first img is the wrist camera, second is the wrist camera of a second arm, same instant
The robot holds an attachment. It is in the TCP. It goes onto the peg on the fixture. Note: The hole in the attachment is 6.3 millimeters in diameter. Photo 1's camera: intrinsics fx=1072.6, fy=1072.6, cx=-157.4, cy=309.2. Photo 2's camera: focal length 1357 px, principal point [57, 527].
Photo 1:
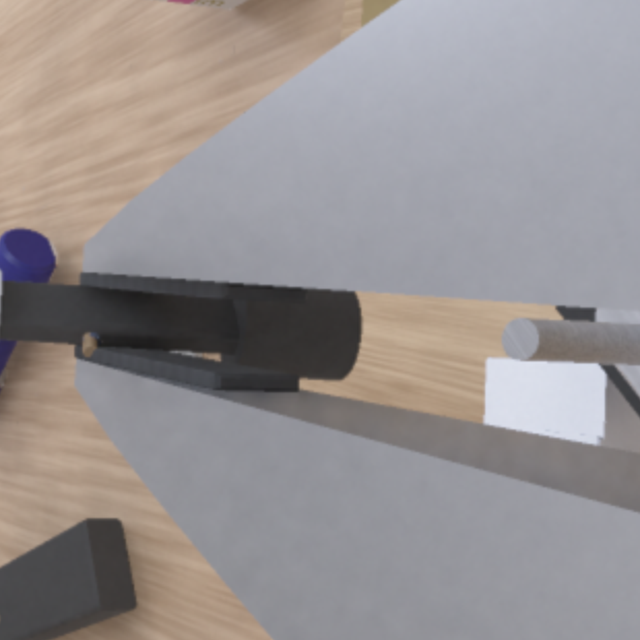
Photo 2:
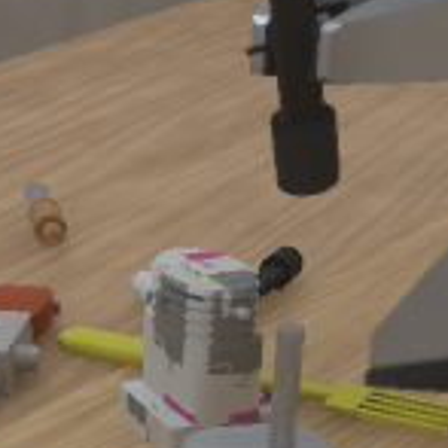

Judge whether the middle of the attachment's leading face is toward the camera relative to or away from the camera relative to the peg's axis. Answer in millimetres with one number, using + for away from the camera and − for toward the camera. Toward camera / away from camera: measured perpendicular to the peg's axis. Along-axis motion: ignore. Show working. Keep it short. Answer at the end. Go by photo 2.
Photo 2: leading end at [308, 179], peg at [290, 328]
Photo 1: leading end at [342, 331], peg at [519, 339]
Let g be the gap along the axis, d the offset away from photo 2's camera, and s the offset to the right in photo 2
s ≈ 1.1 mm
In photo 2 it looks 29.6 mm out along the axis: 0.94 g + 0.35 d = 29.6
In photo 1 it looks 19.0 mm out along the axis: 0.68 g - 0.67 d - 0.29 s = 19.0
Solving: g = 30.6 mm, d = 2.3 mm
Answer: 2.3
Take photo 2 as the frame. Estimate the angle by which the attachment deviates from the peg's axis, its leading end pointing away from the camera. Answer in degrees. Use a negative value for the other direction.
17
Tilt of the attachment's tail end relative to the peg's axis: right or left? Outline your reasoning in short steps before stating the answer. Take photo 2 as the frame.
Leading end at [308, 179]
30 mm back along its center line: [295, 38]
If it were straight, that would be at [321, 21]
The difference has a component of 24.2 px left
At about 5.43 px/mm, that's 24.2 / 5.43 = 4.5 mm
Its tail end leans asin(4.5 / 30) = 9° that way, so its leading end points right
Answer: Left
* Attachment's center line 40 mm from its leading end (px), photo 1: [24, 311]
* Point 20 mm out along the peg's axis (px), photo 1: [397, 333]
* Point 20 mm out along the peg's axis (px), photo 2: [298, 235]
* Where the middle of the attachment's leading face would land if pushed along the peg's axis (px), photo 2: [296, 324]
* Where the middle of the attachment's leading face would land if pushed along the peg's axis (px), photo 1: [536, 340]
